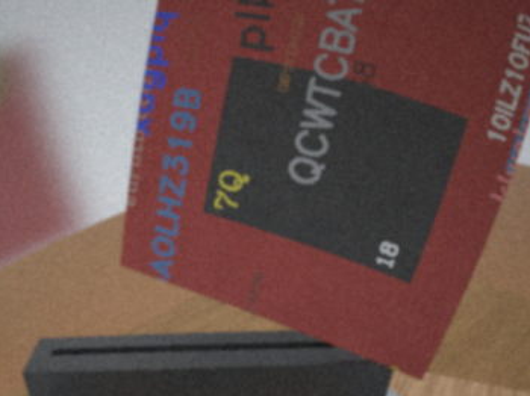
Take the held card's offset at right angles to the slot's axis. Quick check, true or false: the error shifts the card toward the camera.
True
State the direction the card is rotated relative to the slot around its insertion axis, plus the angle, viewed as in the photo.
clockwise, 26.3°
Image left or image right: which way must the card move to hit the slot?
Image left
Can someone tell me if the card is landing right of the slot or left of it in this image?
It's landing right of it.
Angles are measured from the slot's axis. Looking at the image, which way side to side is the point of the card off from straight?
Left
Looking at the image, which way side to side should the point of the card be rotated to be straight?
Right
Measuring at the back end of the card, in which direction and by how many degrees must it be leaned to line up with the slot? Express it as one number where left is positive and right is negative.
+10.7°
